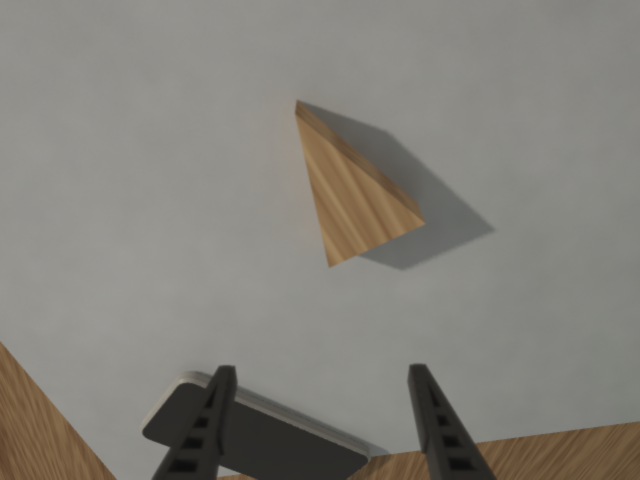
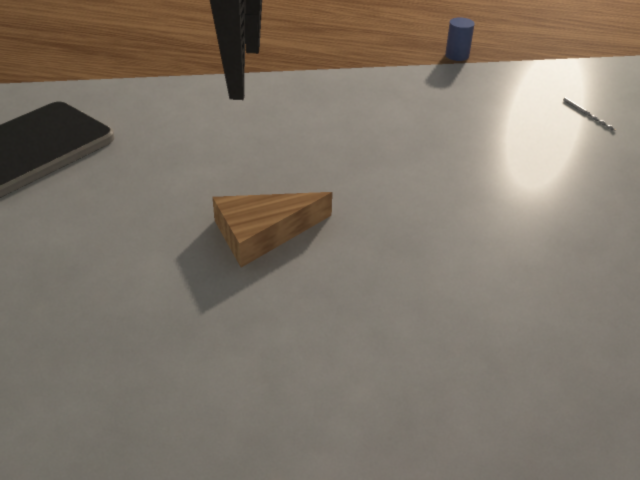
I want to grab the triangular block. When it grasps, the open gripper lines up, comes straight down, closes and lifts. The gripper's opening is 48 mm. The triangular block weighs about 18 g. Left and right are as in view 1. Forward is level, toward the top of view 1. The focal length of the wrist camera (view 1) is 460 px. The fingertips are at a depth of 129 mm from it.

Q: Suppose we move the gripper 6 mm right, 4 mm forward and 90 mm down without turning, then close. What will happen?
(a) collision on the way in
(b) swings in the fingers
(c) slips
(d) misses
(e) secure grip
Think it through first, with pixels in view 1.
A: Open fingertips: [280, 204] and [390, 203]
Their height above the table: 8 mm
Way in: a finger hits the triangular block at [392, 221].
Answer: a
